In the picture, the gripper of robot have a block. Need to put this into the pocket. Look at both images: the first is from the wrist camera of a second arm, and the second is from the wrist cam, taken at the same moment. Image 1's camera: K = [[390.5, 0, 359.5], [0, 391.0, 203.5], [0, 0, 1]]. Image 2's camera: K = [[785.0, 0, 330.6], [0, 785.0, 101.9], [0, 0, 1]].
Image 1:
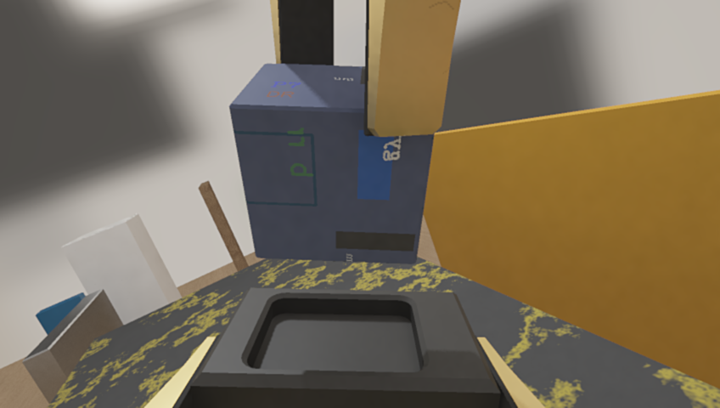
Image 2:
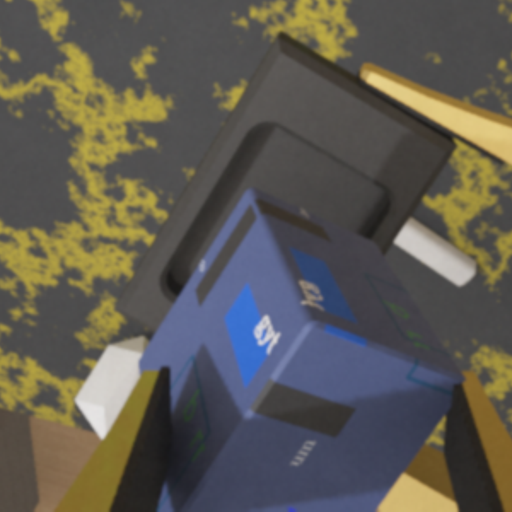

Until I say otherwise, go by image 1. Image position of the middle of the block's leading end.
x=339, y=226
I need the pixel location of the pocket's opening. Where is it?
x=338, y=326
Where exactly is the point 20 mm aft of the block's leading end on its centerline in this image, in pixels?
x=339, y=168
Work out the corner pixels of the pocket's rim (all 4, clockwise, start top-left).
x=273, y=294, x=410, y=297, x=426, y=369, x=242, y=365
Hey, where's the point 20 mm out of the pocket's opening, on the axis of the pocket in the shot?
x=338, y=269
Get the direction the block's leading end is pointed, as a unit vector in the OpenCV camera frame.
[-0.02, 0.82, 0.57]
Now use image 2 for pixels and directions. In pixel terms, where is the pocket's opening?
x=277, y=245
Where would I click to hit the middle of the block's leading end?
x=259, y=301
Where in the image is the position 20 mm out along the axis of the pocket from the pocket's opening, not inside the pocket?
x=273, y=280
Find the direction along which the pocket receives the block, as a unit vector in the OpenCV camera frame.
[-0.02, -0.21, 0.98]
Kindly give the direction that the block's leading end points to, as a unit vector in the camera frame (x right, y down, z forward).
[-0.30, -0.36, 0.89]
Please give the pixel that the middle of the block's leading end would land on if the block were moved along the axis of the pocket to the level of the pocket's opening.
x=268, y=239
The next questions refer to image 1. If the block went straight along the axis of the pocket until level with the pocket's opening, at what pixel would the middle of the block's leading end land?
x=339, y=321
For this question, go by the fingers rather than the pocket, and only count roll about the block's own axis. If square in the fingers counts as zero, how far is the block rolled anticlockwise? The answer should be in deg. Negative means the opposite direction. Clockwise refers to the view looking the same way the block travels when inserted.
-33
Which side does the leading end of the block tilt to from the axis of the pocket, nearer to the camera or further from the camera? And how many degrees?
Further, 19 deg
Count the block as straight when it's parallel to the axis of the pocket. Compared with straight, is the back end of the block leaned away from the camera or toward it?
Toward the camera
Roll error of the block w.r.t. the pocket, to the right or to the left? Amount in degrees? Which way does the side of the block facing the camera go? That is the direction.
Left, 1 deg
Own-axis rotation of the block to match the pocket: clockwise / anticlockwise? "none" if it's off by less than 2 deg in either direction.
none
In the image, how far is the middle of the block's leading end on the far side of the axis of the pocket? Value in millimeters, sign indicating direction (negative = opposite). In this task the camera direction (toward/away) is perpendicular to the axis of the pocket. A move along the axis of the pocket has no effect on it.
2.6
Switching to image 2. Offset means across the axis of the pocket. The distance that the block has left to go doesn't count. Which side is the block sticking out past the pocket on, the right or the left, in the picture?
left
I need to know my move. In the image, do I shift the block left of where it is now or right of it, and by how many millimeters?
Right of it, 2.4 mm
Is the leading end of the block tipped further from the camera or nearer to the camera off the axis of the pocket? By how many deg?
Nearer, 7 deg
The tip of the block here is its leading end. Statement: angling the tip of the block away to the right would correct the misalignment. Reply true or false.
true
